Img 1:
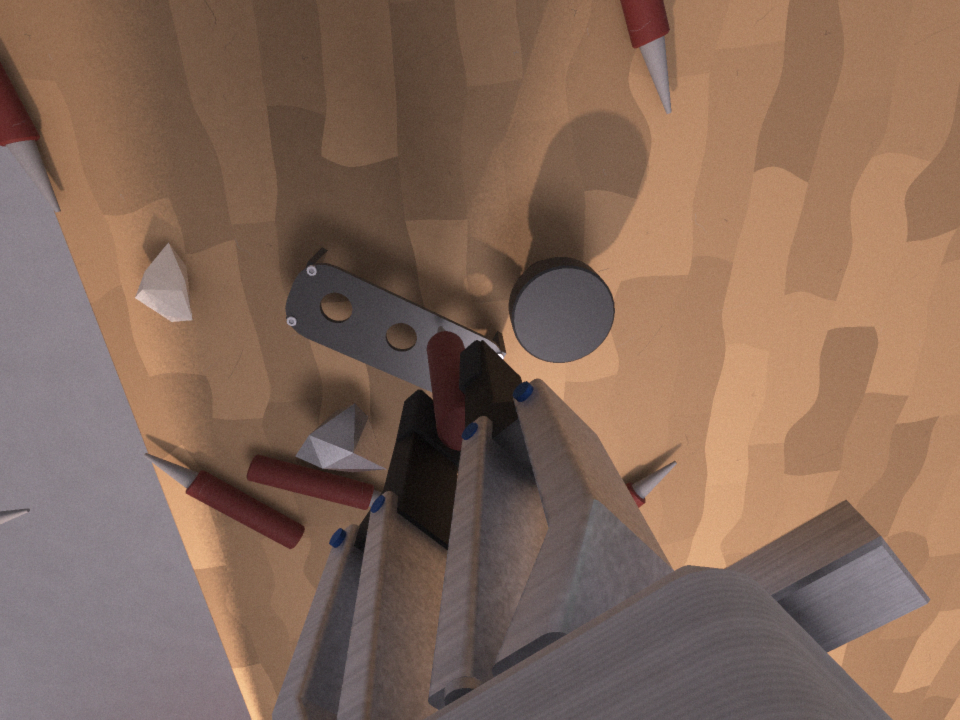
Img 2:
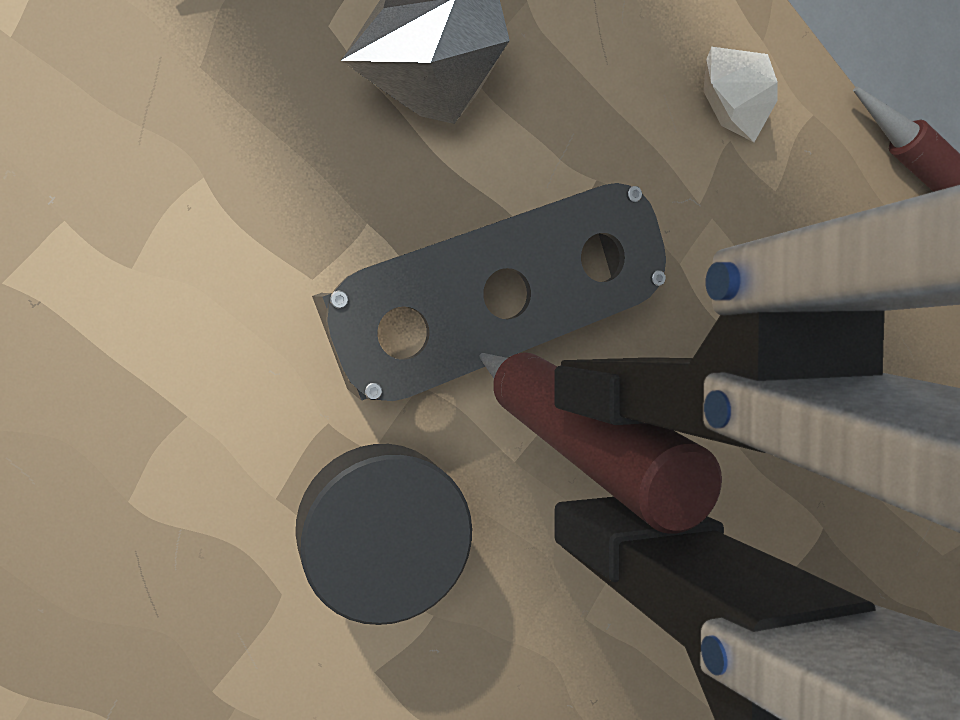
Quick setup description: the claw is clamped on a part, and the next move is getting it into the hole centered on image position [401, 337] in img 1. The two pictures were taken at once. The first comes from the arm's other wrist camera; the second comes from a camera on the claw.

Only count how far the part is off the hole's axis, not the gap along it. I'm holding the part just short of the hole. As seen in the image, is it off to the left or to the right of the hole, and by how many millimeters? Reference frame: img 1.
To the right, 17.2 mm

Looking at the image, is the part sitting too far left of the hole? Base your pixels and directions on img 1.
No

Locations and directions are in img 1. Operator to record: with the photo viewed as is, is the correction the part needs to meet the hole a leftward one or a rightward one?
Leftward

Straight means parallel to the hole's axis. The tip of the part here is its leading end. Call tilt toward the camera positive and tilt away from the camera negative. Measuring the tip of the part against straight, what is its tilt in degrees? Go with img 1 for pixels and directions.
-6°

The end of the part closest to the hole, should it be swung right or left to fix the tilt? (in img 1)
It should be swung right.

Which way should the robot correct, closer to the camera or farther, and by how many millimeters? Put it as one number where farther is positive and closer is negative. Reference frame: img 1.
+9.3 mm

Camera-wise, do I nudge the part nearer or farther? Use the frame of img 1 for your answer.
farther
